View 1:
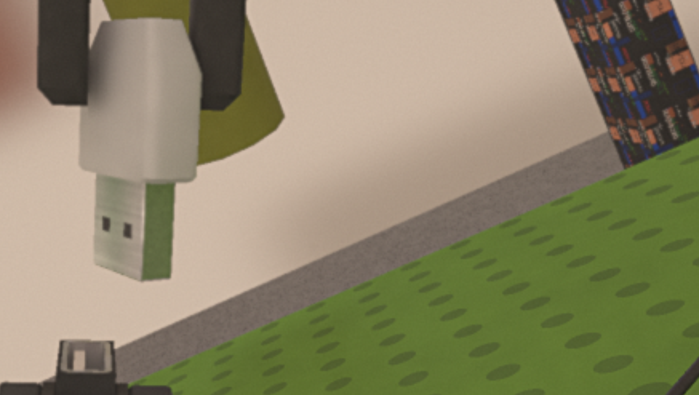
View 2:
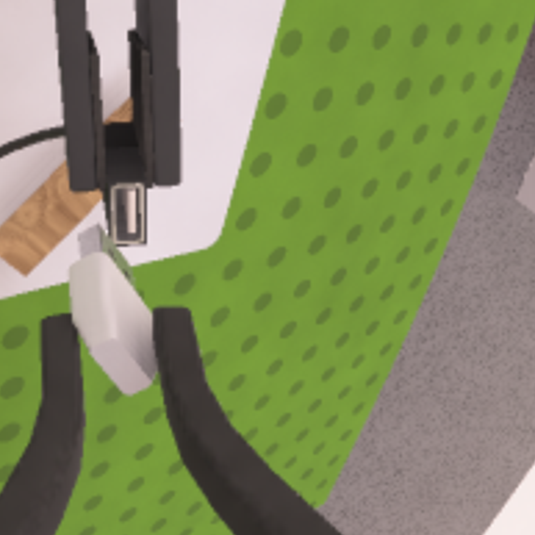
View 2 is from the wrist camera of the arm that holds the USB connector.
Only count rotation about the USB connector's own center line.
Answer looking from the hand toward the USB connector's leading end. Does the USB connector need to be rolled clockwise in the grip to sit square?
Yes
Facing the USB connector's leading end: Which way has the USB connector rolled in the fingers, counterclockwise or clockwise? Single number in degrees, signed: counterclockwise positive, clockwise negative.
-28
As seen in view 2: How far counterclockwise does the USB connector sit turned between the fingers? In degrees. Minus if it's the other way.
+28
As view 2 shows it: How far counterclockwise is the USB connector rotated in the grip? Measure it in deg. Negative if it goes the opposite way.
+28
